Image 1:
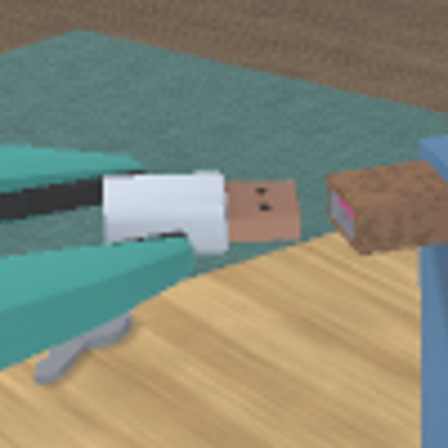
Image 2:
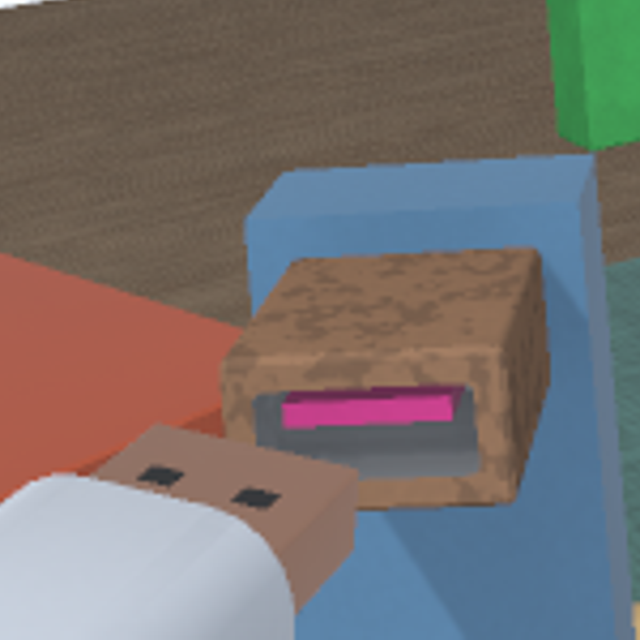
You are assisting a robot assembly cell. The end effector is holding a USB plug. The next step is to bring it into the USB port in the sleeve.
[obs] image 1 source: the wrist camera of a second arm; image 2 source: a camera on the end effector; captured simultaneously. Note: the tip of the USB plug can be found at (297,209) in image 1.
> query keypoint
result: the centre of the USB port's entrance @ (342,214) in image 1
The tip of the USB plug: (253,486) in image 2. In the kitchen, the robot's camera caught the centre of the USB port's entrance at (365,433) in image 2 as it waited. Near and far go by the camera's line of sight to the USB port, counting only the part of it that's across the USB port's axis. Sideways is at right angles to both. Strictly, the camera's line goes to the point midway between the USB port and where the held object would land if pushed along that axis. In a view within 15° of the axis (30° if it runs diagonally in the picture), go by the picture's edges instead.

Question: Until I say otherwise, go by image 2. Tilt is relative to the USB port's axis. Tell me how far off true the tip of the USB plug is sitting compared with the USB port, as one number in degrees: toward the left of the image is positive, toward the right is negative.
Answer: -10°
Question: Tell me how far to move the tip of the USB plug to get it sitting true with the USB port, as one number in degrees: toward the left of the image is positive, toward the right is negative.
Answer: 10°
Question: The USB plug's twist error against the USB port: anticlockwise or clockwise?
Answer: The twist error is clockwise.
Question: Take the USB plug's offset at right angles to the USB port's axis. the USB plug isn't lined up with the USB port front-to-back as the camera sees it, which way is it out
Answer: back, away from the camera
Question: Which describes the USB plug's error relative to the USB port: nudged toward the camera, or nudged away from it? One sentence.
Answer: It's nudged away from the camera.
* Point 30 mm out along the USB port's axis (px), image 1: (162,240)
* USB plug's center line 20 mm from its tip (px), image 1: (176,214)
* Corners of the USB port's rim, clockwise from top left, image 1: (330,186), (353,213), (354,242), (331,215)
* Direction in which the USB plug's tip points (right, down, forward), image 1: [0.99, -0.04, 0.09]
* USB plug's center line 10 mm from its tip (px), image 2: (163,569)
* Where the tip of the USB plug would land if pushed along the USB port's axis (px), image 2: (281,437)
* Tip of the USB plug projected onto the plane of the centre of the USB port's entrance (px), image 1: (333,204)
